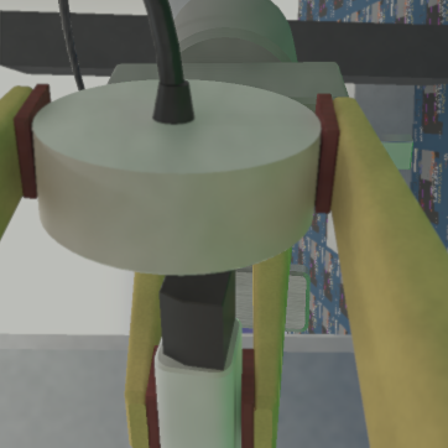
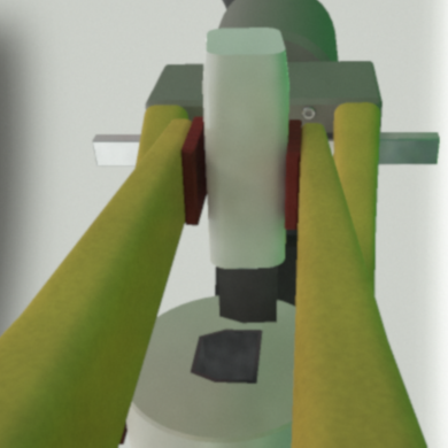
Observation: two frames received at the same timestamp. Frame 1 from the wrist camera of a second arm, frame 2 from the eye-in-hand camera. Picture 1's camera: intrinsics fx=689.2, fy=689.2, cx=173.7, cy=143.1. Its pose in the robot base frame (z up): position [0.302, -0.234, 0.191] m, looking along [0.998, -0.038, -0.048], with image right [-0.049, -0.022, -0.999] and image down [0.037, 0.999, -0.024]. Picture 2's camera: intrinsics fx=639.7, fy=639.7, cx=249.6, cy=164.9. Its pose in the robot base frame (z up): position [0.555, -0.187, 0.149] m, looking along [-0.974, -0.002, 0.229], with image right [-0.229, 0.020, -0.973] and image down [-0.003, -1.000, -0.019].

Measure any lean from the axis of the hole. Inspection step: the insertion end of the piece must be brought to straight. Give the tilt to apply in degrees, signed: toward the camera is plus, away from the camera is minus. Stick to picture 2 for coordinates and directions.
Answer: 5.3°
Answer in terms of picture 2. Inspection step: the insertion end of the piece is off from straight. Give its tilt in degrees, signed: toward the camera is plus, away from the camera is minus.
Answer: -5.3°
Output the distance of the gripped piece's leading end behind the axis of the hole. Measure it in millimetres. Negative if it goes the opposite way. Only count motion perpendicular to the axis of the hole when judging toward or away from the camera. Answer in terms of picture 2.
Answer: 1.5
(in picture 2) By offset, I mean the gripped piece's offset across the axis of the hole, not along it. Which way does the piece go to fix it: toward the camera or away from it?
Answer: Toward the camera, 1.5 mm.
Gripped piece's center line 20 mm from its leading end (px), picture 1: [200, 363]
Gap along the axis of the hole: 12.6 mm
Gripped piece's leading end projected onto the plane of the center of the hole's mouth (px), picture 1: [198, 212]
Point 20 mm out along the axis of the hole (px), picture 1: [172, 303]
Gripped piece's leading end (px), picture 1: [197, 276]
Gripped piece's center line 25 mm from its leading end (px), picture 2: [246, 198]
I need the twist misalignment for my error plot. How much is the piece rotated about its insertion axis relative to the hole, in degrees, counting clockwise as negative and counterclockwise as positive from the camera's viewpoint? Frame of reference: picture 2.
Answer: 7.2°
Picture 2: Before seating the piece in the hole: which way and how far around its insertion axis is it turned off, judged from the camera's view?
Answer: counterclockwise 7.2°
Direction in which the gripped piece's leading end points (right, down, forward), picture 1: [-0.04, -0.90, -0.43]
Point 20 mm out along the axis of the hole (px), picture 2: [221, 275]
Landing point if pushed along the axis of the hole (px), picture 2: [249, 348]
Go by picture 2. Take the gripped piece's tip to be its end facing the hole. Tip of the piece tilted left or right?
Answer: Left
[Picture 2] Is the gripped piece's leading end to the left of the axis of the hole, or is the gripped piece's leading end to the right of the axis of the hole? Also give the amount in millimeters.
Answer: 4.9 mm right
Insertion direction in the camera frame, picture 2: [0.04, 0.92, 0.39]
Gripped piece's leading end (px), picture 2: [246, 300]
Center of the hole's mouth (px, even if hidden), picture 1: [173, 205]
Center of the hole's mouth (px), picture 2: [227, 354]
